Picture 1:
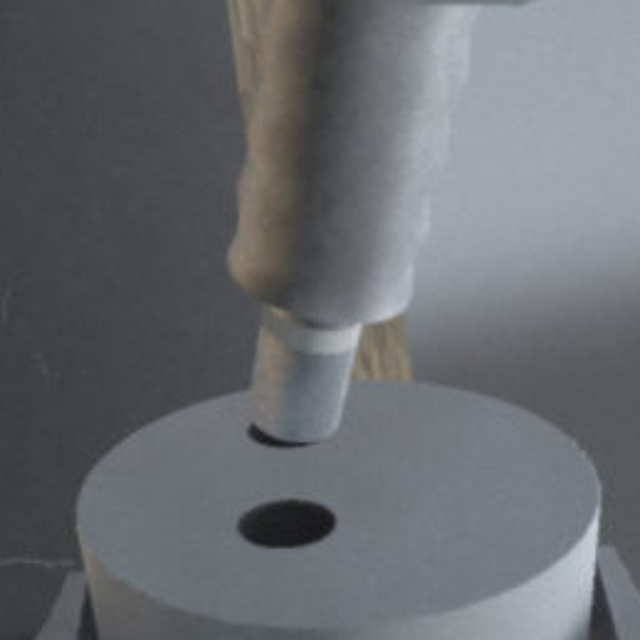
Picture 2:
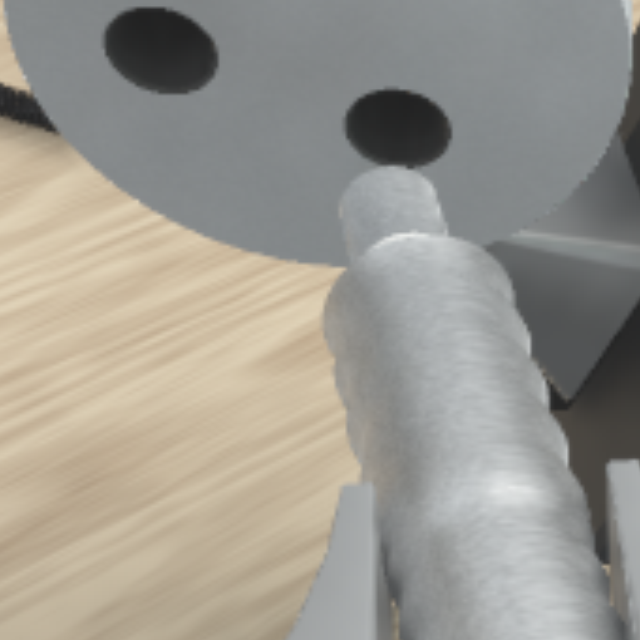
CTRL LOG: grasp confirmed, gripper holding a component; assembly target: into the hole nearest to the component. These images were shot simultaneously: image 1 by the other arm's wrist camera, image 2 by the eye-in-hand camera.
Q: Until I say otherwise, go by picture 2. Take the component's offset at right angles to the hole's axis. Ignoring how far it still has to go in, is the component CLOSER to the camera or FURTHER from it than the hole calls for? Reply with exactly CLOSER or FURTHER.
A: CLOSER
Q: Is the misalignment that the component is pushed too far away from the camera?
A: No
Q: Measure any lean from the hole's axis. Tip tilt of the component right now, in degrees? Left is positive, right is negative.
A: +13.2°
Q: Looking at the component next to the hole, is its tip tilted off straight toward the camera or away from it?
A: Its tip is tilted off away from the camera.
